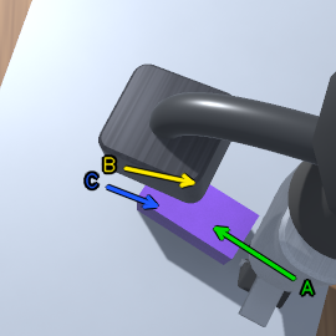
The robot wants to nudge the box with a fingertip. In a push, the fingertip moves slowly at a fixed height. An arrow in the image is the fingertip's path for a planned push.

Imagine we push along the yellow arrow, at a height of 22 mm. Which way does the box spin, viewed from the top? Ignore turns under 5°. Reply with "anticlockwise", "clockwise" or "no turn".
clockwise

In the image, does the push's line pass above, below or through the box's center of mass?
Above it

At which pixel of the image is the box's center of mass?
(195, 212)
